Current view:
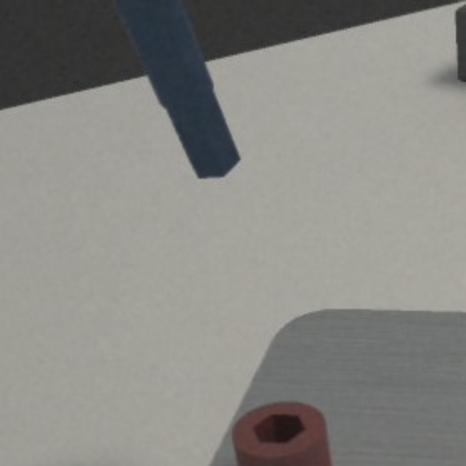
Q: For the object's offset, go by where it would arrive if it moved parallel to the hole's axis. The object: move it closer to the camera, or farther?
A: Closer

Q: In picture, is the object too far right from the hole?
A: No

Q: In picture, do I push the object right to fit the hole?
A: Yes

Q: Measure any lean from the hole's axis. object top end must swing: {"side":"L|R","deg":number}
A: {"side":"R","deg":10}

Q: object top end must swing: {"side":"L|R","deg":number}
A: {"side":"R","deg":10}

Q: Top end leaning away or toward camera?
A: toward
